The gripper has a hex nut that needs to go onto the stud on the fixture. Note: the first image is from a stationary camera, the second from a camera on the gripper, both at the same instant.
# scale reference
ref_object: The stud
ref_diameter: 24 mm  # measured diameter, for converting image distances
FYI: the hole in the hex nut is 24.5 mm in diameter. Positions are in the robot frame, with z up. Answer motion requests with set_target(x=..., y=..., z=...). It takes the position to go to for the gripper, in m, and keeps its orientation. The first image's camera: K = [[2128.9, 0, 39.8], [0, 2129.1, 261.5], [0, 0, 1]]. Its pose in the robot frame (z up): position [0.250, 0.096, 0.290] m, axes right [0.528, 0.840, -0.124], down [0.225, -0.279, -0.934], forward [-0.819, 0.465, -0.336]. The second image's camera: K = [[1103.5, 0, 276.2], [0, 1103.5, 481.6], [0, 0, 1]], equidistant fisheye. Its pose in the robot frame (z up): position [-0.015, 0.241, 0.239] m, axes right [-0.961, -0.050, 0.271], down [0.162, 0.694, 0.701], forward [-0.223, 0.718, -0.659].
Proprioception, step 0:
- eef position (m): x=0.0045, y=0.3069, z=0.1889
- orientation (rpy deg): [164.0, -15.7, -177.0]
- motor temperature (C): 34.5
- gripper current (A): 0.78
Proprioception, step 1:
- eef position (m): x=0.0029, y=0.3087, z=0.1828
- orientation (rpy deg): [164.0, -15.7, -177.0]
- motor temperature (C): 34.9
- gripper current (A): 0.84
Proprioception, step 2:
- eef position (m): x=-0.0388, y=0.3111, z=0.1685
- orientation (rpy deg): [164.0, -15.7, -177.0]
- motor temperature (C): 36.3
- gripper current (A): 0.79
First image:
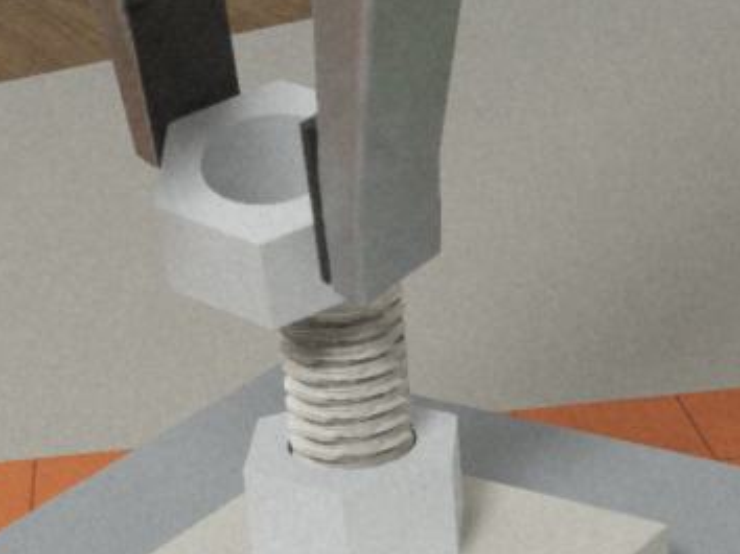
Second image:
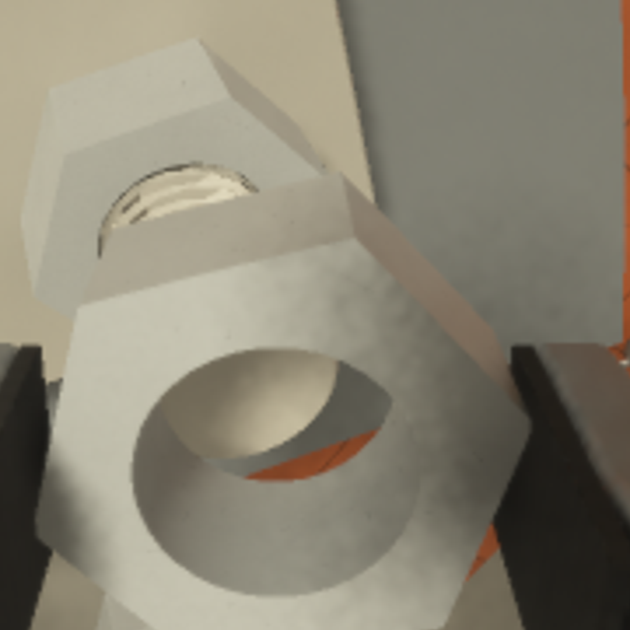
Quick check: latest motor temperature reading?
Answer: 36.3 C
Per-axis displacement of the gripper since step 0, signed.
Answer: x=-0.0433, y=0.0042, z=-0.0204
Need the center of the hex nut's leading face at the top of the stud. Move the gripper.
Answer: set_target(x=-0.0389, y=0.3229, z=0.1567)
